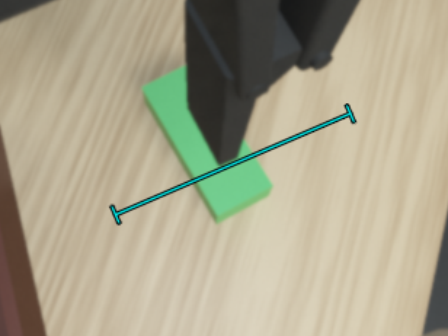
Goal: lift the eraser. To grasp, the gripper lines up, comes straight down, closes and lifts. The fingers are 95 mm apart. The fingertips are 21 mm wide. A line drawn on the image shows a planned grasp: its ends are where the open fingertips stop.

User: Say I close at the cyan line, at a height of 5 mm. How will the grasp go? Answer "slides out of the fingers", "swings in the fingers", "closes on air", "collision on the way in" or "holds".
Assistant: holds
